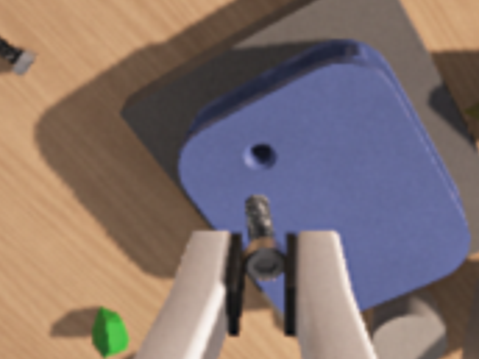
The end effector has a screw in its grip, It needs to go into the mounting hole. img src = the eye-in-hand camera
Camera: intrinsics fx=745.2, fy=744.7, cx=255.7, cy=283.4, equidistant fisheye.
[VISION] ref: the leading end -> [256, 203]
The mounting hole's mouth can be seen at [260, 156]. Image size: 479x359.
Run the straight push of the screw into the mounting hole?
Not yet. Tilt the screw's rear end 9° left, pivoting on its leading end. Move the screw 0.8 mm left and 3.1 mm away from the camera. Then guide it straight in.

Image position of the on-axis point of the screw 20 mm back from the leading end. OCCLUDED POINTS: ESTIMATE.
[264, 254]

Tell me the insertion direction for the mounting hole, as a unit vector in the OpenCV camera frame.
[0.08, -0.63, 0.77]

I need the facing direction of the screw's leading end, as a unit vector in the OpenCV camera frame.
[-0.08, -0.64, 0.76]

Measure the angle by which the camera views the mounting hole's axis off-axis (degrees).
30°

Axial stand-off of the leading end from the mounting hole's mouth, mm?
28.2 mm

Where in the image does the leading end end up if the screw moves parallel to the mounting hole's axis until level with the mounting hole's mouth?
[264, 147]
